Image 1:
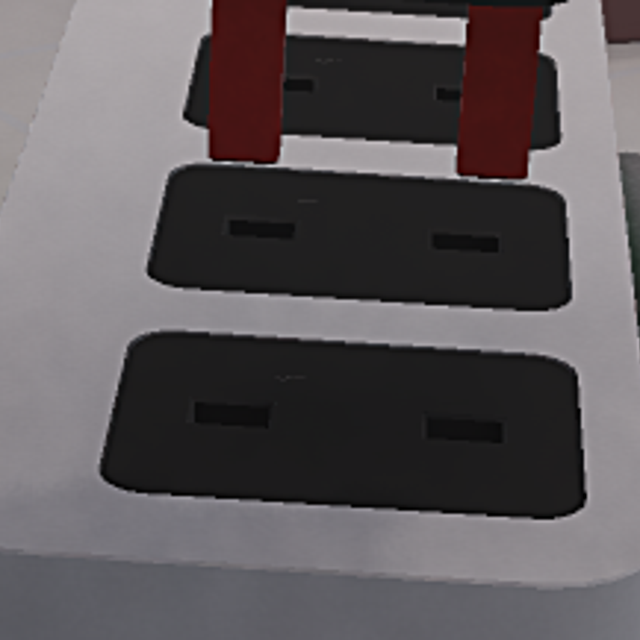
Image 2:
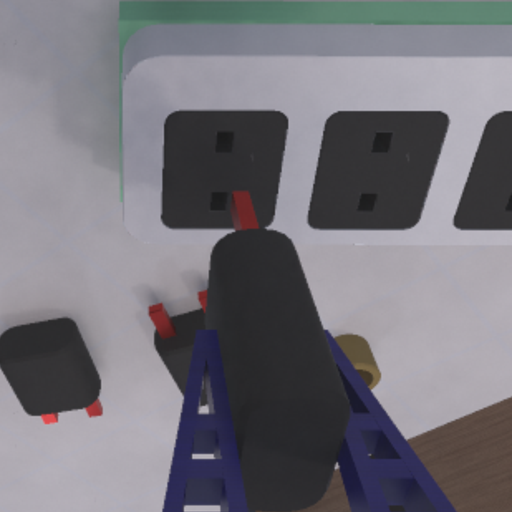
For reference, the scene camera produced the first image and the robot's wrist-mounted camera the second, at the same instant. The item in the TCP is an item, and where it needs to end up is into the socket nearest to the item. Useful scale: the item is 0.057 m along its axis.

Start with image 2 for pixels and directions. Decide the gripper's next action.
It's lined up and straight, so guide it straight in.
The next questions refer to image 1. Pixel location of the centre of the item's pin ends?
[367, 165]
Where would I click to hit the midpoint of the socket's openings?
[348, 419]
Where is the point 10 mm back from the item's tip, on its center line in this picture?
[374, 54]
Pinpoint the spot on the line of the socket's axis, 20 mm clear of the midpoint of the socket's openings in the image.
[360, 218]
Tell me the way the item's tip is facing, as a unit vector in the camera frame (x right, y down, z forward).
[-0.06, 0.82, 0.57]
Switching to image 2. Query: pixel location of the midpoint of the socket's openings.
[221, 173]
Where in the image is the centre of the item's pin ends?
[235, 233]
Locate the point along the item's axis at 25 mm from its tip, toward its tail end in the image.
[253, 311]
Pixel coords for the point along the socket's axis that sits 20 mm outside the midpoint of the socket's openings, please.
[232, 219]
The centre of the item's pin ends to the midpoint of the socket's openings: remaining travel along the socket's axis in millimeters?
25.0 mm
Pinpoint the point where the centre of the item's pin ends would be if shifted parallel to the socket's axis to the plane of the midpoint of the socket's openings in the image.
[222, 174]
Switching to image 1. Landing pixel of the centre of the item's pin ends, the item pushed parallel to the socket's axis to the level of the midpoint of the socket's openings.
[352, 419]
